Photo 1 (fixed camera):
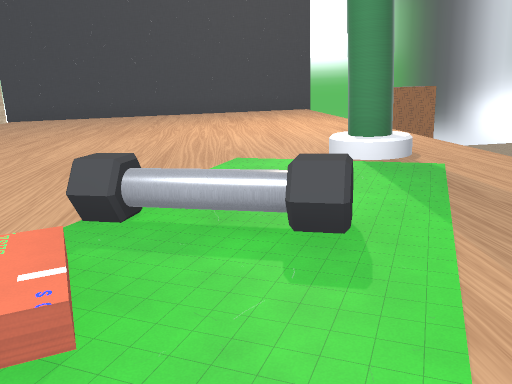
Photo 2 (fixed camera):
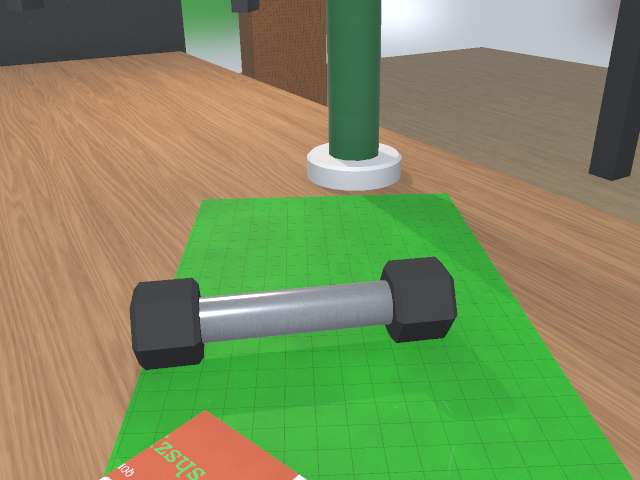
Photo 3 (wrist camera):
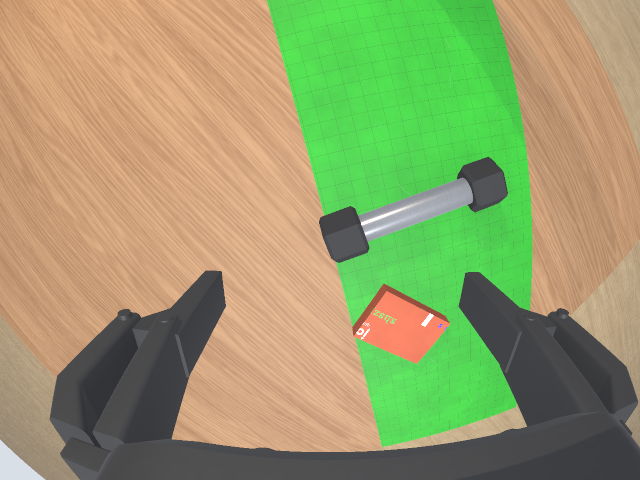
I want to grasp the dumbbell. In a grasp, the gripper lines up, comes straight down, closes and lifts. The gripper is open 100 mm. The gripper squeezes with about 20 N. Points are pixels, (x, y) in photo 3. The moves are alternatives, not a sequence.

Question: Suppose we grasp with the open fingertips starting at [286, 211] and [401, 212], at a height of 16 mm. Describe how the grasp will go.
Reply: A finger hits the dumbbell on the way in.

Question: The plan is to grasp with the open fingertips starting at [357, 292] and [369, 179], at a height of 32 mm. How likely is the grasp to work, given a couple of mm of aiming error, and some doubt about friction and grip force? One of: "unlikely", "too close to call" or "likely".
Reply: unlikely
